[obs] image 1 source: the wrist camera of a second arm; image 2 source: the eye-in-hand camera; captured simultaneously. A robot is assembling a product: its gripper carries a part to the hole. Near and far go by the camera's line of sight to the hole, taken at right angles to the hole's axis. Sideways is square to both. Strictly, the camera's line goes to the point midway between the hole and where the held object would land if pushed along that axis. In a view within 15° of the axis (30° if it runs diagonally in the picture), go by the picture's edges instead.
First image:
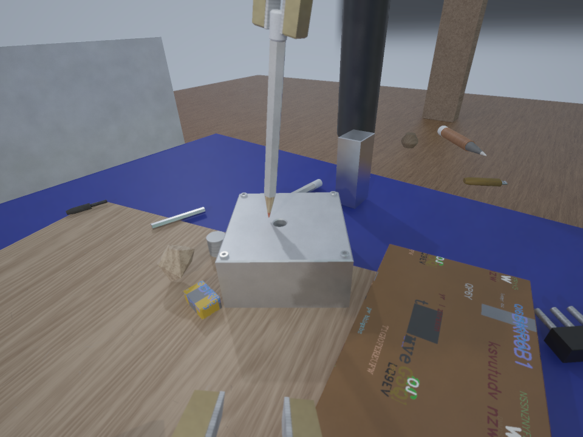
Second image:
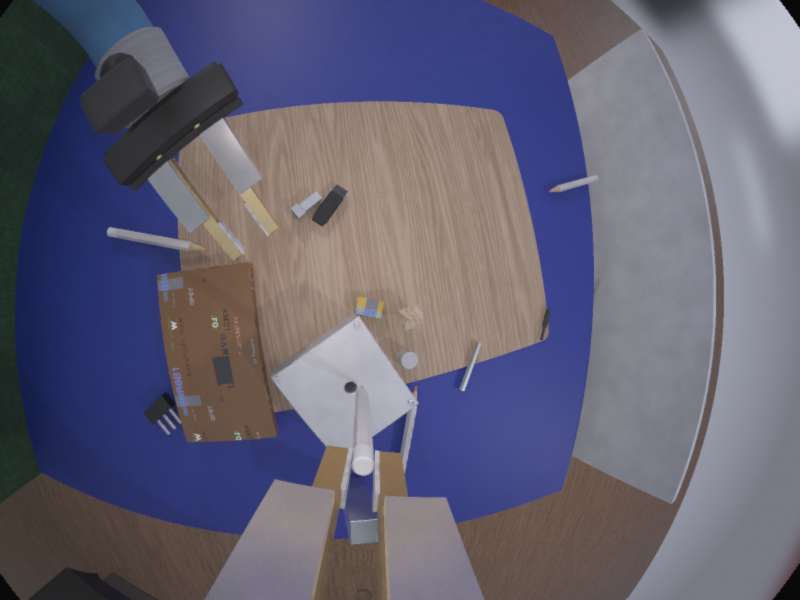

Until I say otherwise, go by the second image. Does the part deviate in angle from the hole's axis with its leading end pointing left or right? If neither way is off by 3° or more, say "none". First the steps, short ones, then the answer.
Leading end at [361, 386]
50 mm back along its center line: [362, 403]
If it were straight, that would be at [373, 404]
The difference has a component of 9.4 px left
At about 1.4 px/mm, that's 9.4 / 1.4 = 6.7 mm
Its back end leans asin(6.7 / 50) = 8° that way, so its leading end points right
=> right
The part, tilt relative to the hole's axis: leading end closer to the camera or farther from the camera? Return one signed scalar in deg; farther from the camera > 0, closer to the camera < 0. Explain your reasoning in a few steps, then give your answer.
Leading end at [361, 386]
50 mm back along its center line: [362, 403]
If it were straight, that would be at [373, 404]
The difference has a component of 5.8 px closer to the camera
At about 1.3 px/mm, that's 5.8 / 1.3 = 4.5 mm
Its back end leans asin(4.5 / 50) = 5° that way, so its leading end points farther from the camera
=> 5
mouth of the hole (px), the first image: [279, 222]
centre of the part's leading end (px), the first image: [268, 217]
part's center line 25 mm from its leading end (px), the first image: [270, 191]
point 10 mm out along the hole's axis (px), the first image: [279, 211]
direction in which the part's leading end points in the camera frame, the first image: [-0.09, 0.77, 0.63]
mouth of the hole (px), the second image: [350, 387]
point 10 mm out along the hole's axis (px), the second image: [352, 391]
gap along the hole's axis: 2.9 mm
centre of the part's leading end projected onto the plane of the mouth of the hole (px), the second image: [361, 385]
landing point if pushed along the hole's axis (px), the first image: [269, 220]
